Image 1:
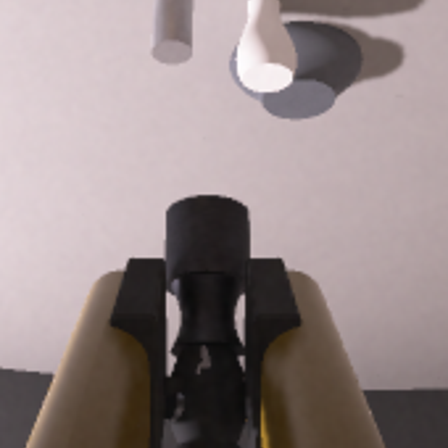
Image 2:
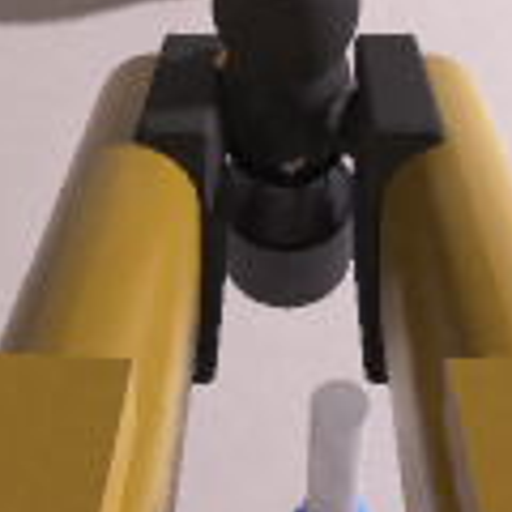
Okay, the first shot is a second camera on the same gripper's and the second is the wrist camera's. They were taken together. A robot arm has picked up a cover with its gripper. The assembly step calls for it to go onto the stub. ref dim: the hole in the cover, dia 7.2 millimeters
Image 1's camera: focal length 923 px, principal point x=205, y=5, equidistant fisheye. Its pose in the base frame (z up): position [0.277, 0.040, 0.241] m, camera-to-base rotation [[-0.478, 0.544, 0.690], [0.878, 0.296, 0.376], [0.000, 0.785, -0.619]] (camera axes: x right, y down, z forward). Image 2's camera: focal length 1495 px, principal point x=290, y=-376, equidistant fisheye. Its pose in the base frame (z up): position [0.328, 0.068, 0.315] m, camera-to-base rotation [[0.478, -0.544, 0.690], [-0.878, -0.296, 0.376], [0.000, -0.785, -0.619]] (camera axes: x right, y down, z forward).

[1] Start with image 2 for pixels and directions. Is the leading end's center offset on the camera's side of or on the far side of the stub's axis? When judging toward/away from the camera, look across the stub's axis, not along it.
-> far side
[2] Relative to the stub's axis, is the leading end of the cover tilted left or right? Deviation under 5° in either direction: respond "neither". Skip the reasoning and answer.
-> neither
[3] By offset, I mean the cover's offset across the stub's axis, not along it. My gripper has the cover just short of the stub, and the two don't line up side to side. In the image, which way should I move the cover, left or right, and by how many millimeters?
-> Right, 6.0 mm
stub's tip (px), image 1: x=171, y=52
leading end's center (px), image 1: x=207, y=212
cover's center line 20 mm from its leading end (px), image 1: x=207, y=336
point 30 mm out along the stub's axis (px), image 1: x=167, y=221
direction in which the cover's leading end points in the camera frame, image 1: [0.00, -0.79, 0.62]
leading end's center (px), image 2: x=286, y=253
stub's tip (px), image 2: x=339, y=405
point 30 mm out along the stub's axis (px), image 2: x=348, y=290
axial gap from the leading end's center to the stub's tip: 25.4 mm
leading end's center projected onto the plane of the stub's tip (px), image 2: x=287, y=353
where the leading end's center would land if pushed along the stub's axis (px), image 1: x=207, y=75
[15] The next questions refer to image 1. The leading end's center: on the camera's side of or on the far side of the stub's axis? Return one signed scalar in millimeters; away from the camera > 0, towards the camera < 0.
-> +6.5
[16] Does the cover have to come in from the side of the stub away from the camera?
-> Yes
